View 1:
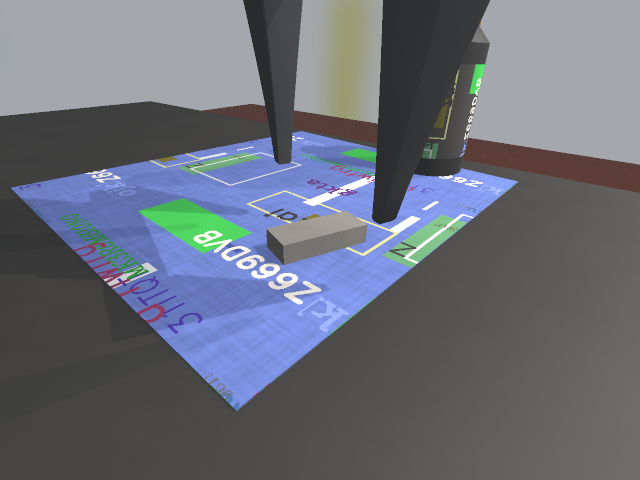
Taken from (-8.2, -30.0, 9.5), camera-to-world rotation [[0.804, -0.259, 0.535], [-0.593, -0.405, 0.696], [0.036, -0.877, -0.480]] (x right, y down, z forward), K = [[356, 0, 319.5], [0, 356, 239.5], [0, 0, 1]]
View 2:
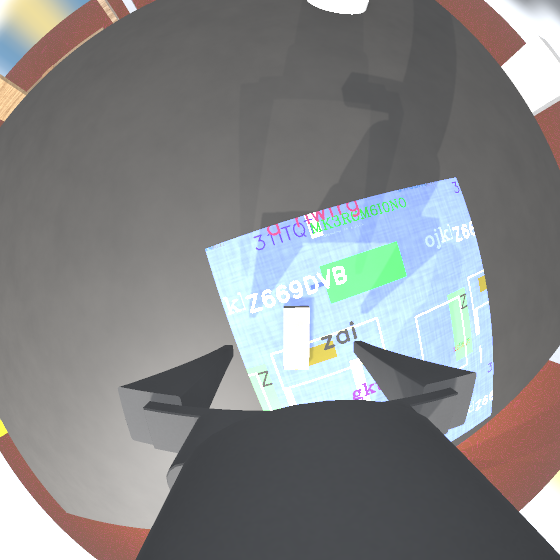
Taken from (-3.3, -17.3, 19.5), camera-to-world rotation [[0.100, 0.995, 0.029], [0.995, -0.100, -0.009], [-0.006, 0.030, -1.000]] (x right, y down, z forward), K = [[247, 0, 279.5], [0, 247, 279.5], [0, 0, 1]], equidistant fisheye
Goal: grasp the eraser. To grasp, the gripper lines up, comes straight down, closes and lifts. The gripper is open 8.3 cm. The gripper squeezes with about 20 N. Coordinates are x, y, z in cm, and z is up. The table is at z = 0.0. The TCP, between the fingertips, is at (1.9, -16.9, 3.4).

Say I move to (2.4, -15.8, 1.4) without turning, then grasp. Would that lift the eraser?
No.

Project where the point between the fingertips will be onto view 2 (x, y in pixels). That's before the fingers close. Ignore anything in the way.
(308, 345)

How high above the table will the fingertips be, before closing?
1.4 cm
